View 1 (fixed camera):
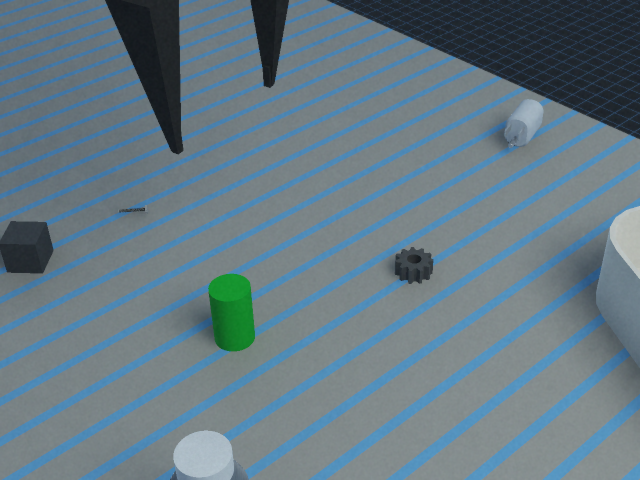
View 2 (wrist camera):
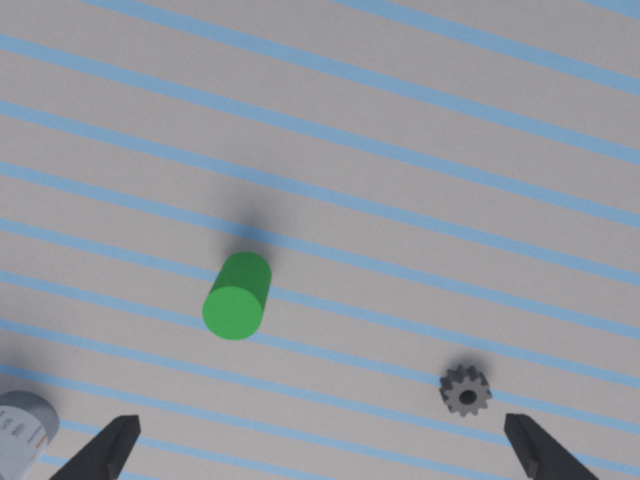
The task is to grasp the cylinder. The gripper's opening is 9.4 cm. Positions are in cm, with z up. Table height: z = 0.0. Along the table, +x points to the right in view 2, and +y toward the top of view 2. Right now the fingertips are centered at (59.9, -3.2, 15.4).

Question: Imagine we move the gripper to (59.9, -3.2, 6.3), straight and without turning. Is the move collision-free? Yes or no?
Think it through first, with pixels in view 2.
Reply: Path of the gripper's tip: (322, 421) to (321, 279)
Height above the table: 15.4 cm to 6.3 cm
Nothing is in the way.
Answer: Yes
